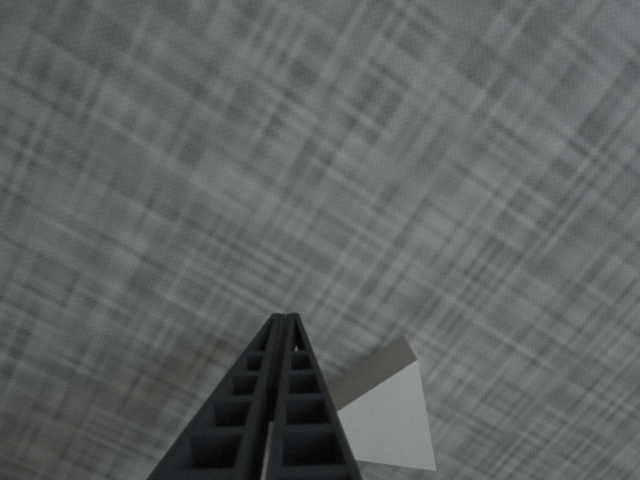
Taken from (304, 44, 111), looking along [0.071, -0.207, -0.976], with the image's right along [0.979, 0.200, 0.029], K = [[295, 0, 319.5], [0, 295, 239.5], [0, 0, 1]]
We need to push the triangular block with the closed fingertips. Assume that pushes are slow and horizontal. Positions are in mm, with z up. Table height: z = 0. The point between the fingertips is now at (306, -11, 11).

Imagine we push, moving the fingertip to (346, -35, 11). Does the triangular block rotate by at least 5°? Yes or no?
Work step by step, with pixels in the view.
The push goes from (286, 326) to (375, 398).
In the view, it goes mostly right.
The center of mass is at (373, 411). Projected to the push's height, it's at (374, 416).
The push's line passes above the center of mass.
Pushing right, above the center of mass, turns it clockwise.
Answer: Yes
